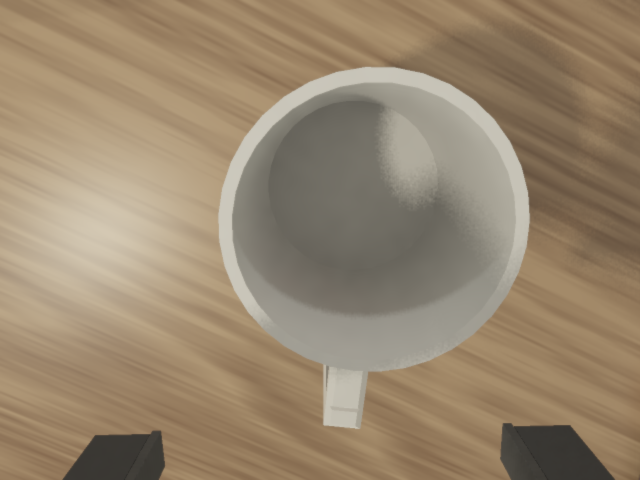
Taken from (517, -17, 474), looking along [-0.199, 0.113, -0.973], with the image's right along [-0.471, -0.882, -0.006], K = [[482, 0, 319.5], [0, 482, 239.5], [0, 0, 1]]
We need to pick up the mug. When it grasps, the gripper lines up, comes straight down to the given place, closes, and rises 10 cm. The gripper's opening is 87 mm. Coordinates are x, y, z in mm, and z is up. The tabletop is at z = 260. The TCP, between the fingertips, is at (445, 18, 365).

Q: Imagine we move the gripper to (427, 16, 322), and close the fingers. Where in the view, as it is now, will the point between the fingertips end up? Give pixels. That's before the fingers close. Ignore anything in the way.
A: (359, 403)

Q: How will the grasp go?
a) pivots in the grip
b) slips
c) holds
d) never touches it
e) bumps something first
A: c
